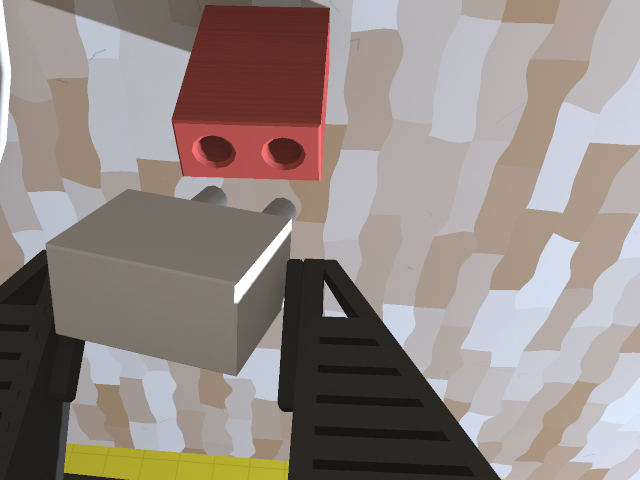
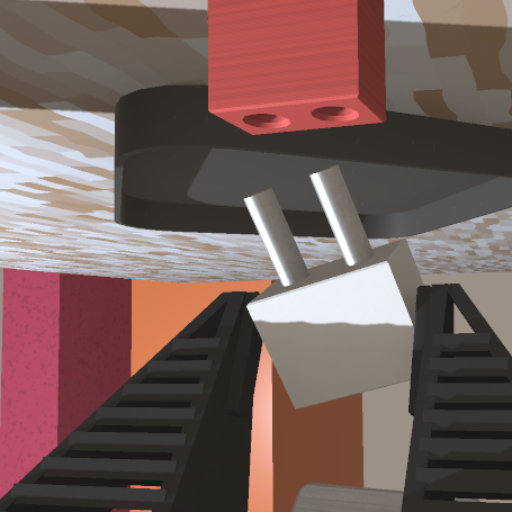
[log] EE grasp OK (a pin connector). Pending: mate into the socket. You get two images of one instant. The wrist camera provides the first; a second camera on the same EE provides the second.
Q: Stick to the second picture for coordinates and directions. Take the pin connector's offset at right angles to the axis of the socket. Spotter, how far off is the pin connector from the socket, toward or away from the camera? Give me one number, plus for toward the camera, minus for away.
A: +1.1 mm

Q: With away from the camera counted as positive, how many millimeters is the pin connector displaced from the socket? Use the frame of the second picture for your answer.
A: -1.1 mm

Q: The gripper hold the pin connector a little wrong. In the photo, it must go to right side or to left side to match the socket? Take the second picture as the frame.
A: Right side

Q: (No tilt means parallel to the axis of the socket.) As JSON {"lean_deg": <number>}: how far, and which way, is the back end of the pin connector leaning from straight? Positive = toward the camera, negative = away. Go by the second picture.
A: {"lean_deg": -15}

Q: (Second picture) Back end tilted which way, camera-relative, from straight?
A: Away from the camera.

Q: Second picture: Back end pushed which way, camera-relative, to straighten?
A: Toward the camera.

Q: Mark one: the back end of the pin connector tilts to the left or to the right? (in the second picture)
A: right

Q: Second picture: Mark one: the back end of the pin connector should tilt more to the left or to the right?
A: left
